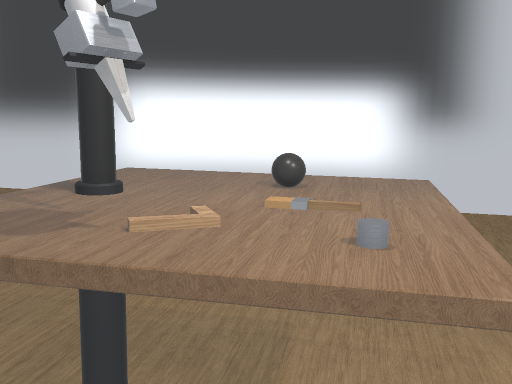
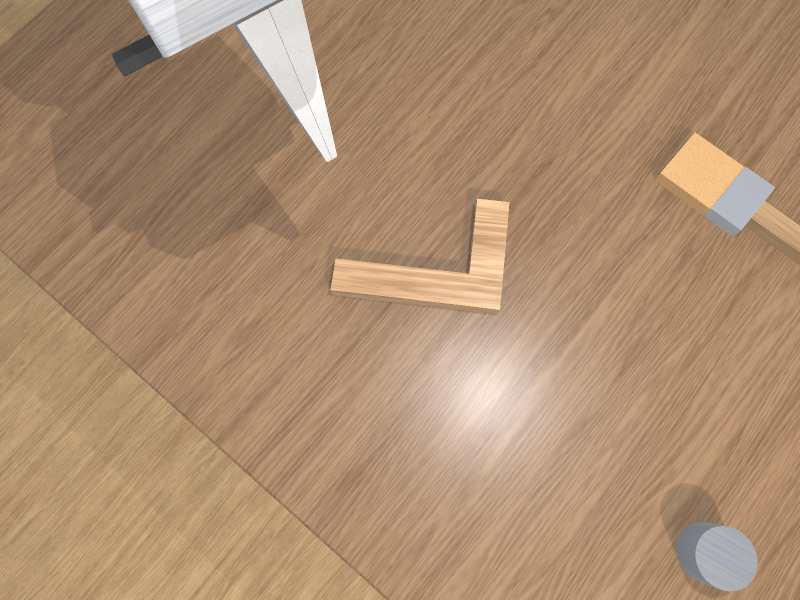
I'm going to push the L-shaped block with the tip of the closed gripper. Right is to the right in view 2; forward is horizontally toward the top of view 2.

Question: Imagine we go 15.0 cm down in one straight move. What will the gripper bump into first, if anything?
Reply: The table
